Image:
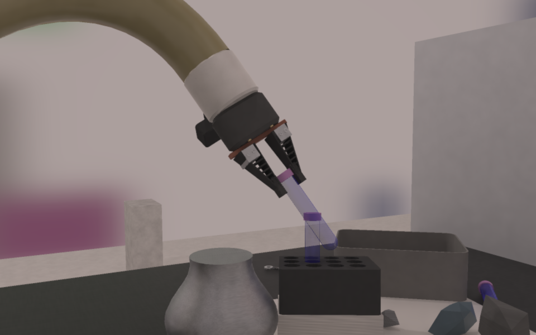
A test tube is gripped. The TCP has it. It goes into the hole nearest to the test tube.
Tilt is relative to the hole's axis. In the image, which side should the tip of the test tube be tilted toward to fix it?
Left
